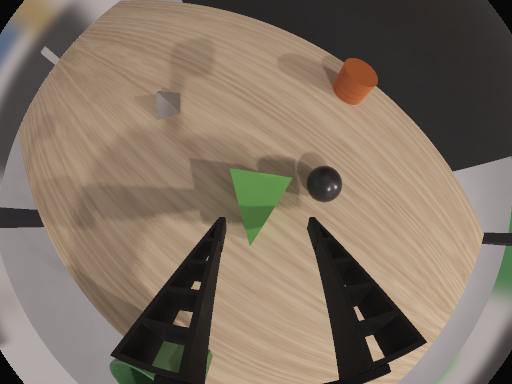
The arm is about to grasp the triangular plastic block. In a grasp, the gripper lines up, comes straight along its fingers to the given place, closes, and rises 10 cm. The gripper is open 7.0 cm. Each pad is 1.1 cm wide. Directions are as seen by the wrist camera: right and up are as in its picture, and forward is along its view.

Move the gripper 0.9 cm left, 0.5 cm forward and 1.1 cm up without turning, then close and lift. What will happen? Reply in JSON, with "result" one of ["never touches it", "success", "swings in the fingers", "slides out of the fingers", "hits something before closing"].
{"result": "never touches it"}
